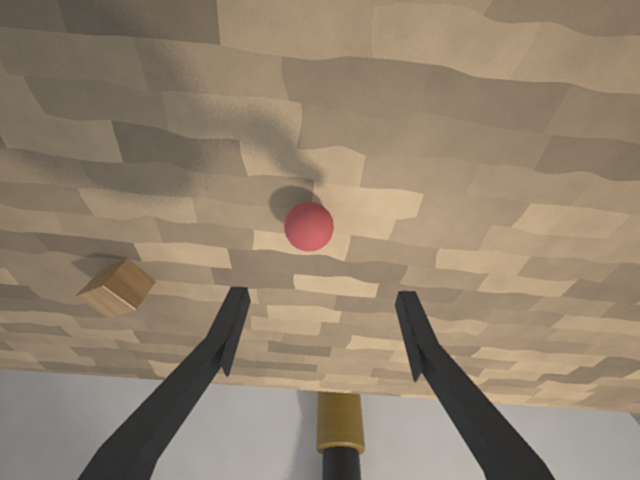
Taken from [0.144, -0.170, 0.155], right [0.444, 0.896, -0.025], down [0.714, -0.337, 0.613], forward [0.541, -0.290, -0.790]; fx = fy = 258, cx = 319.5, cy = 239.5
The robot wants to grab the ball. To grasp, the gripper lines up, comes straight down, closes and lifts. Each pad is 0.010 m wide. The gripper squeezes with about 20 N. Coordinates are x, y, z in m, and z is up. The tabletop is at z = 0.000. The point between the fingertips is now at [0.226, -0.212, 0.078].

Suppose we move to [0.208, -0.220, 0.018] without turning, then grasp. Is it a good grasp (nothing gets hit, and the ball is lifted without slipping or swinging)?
No.

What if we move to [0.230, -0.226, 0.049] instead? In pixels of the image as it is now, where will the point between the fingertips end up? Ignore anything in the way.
[303, 267]

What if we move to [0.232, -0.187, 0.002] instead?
[362, 202]

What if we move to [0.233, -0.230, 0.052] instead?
[299, 276]

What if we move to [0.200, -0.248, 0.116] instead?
[185, 372]
